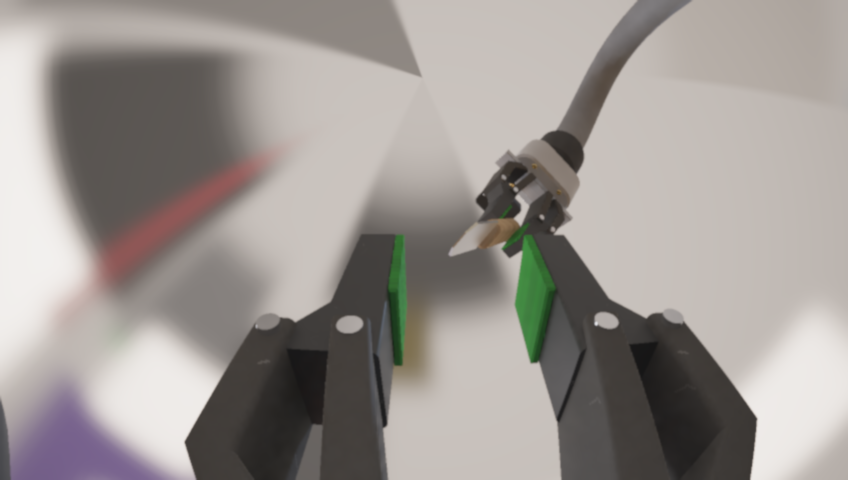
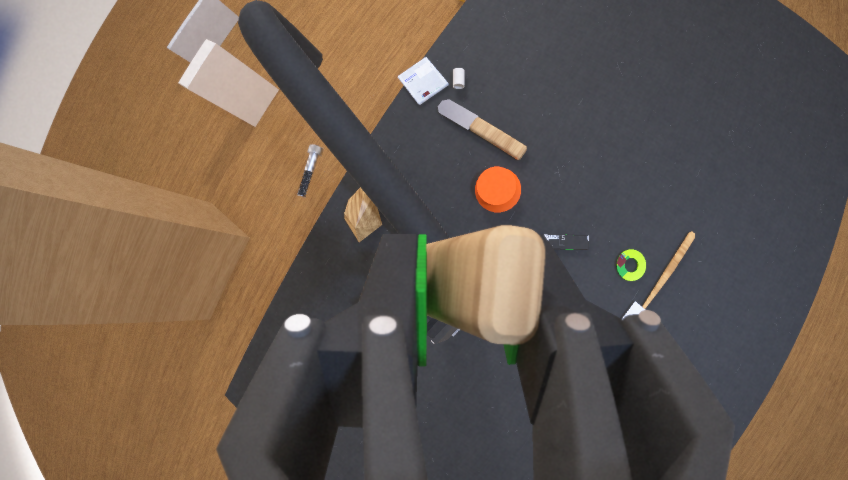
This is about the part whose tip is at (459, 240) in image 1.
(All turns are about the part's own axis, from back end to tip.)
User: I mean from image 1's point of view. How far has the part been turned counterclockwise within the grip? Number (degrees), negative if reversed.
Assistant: 6

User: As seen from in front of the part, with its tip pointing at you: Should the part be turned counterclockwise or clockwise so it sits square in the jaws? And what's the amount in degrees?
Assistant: 6 degrees clockwise

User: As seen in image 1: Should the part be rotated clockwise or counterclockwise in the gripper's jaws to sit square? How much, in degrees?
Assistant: 6 degrees clockwise

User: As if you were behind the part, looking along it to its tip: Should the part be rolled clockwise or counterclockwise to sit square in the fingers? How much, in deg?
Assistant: 6 degrees counterclockwise
